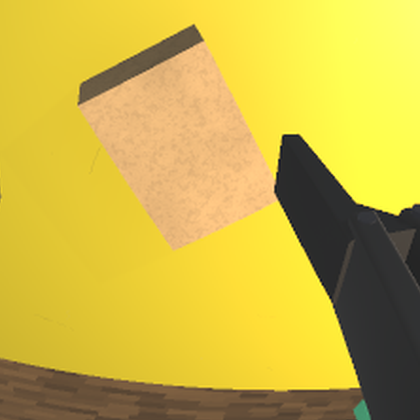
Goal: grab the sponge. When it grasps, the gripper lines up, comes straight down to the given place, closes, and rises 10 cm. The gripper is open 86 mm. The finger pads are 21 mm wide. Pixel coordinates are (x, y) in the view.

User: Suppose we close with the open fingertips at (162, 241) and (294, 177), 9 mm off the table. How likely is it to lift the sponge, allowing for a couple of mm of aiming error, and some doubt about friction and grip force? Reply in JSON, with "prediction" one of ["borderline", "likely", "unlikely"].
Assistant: {"prediction": "borderline"}
